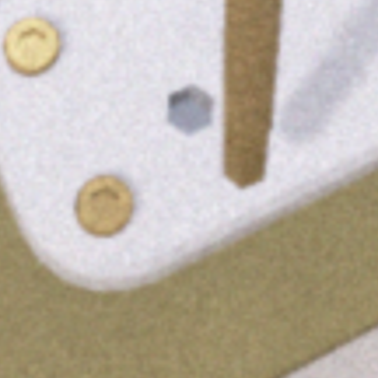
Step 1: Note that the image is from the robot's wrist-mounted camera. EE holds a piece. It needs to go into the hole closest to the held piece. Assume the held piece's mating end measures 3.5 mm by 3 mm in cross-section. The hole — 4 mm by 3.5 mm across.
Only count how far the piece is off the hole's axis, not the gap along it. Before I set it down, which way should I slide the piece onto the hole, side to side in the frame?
Left
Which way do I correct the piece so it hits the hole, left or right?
left
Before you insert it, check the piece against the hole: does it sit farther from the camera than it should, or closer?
Closer
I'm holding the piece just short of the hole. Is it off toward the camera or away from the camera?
It's off toward the camera.
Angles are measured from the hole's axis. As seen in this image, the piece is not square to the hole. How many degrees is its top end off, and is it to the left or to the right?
6 degrees, to the left
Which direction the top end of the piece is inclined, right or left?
It is inclined to the left.
